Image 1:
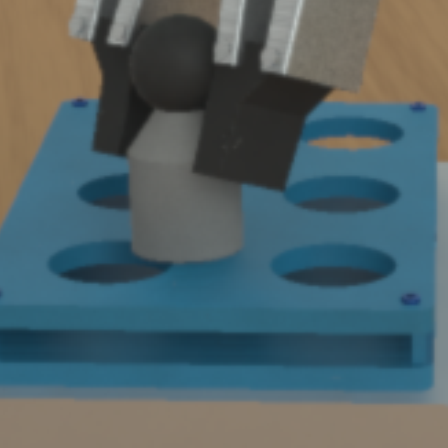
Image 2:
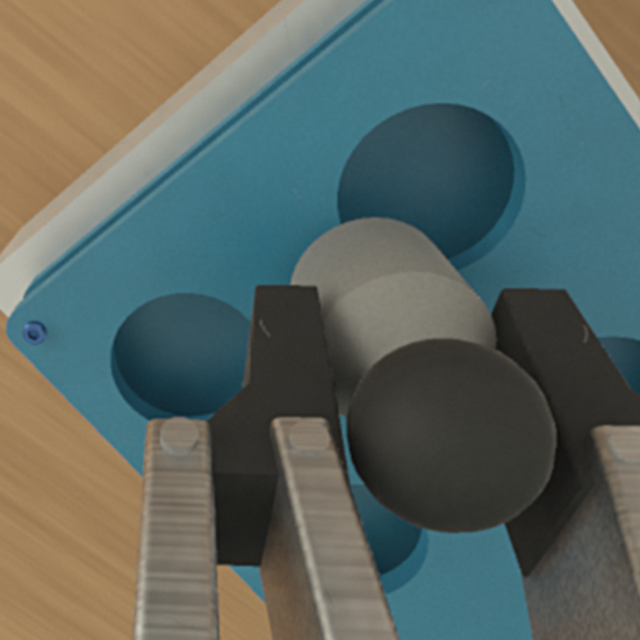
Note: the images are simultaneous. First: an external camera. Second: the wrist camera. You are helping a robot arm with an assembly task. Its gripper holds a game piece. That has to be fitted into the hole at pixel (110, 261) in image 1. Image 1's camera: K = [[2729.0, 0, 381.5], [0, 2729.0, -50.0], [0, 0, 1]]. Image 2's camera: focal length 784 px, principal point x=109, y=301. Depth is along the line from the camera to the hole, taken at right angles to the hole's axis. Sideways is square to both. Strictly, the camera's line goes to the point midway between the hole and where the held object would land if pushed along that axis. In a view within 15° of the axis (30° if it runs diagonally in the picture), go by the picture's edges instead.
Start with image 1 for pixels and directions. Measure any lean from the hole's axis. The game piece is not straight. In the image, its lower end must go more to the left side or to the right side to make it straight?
left
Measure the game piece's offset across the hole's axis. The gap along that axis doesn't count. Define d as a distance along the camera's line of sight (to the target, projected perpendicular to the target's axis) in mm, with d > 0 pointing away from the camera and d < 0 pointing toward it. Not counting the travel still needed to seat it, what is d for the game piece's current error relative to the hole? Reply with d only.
5.2
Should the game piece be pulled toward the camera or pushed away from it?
pulled
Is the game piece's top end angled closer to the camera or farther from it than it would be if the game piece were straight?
It's angled farther from the camera.
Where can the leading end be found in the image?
x=188, y=248
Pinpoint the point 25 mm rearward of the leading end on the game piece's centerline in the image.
x=183, y=145
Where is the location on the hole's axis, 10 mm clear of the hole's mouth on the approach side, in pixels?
x=110, y=221
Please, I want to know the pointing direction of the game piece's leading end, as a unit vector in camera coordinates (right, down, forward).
[0.03, 0.99, 0.17]
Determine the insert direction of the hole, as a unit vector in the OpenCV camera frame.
[-0.01, 0.97, 0.23]
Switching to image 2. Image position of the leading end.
x=366, y=288
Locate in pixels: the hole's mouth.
x=429, y=193
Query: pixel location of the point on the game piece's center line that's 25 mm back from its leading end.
x=404, y=358
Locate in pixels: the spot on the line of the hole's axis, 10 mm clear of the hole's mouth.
x=444, y=211
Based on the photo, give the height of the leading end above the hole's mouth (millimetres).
1.1
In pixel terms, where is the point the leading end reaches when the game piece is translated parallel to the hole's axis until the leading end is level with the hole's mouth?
x=365, y=286
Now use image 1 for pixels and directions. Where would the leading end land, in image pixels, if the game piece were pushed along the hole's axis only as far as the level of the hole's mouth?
x=188, y=252
